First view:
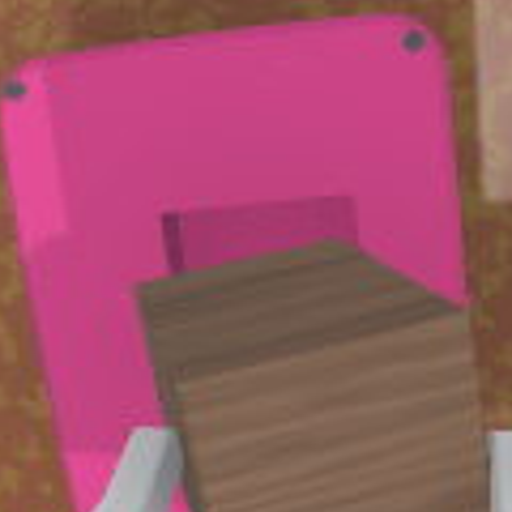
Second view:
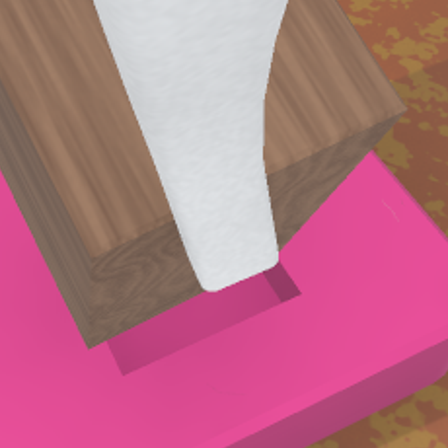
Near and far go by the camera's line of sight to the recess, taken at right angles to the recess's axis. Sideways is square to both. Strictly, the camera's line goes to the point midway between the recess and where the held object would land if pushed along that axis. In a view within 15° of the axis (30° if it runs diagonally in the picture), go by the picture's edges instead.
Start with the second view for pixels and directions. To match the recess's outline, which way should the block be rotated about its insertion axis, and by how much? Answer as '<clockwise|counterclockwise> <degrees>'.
clockwise 3
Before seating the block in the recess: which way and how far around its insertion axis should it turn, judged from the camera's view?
clockwise 3°
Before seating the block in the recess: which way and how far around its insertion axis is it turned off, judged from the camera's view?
counterclockwise 3°
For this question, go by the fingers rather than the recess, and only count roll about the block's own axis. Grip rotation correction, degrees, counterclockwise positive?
-9°
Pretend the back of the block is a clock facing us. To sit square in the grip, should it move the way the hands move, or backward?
It should move the way the hands move, 9°.
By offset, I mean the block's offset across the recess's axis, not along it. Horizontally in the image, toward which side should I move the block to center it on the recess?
The right.
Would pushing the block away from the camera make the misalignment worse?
No
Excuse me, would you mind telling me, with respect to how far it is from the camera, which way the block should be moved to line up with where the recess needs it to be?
Farther from the camera
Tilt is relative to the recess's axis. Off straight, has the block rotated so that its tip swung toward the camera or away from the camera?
Away from the camera
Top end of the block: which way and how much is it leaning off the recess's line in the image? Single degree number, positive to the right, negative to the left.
7°
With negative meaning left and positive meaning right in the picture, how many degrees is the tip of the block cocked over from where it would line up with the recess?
-7°
